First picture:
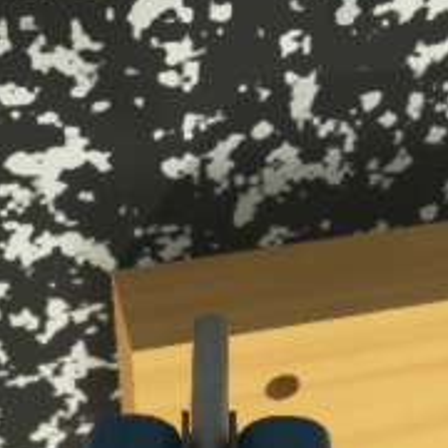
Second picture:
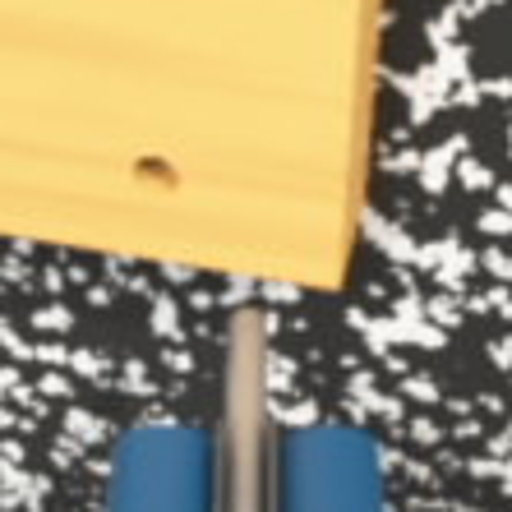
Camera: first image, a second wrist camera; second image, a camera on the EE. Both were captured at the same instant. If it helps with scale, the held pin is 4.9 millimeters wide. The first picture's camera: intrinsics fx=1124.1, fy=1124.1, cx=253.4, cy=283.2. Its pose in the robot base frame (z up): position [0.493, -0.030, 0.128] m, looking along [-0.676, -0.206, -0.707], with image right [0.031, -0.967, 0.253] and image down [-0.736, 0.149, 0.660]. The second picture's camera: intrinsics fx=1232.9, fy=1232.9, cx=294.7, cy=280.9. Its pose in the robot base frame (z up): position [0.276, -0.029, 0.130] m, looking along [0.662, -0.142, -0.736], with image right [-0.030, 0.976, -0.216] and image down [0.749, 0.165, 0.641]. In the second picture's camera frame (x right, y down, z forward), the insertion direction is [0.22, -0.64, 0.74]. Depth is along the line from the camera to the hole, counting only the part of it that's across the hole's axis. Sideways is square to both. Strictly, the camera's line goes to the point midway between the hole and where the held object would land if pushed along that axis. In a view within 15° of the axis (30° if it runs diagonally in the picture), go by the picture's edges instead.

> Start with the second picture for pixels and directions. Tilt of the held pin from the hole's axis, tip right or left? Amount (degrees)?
13° left
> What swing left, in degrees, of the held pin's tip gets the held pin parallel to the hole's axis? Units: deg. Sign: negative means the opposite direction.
-13
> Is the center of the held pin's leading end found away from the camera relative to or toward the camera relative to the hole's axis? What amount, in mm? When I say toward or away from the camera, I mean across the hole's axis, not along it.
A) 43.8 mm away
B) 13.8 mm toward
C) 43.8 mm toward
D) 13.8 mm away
D
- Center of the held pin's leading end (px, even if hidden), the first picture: (210, 322)
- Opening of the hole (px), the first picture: (282, 387)
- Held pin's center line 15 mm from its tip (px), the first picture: (209, 403)
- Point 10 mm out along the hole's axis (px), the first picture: (300, 436)
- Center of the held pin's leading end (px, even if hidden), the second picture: (247, 318)
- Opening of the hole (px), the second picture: (156, 176)
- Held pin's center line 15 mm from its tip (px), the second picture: (246, 407)
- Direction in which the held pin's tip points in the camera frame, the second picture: [-0.02, -0.67, 0.74]
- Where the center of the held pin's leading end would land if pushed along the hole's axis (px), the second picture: (251, 308)
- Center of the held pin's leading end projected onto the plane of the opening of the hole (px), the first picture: (207, 312)
